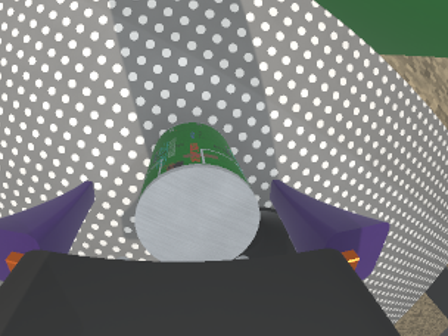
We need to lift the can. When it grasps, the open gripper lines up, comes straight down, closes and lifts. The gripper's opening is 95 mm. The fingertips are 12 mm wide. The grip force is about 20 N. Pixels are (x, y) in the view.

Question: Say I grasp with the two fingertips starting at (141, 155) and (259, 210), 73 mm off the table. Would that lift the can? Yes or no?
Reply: Yes
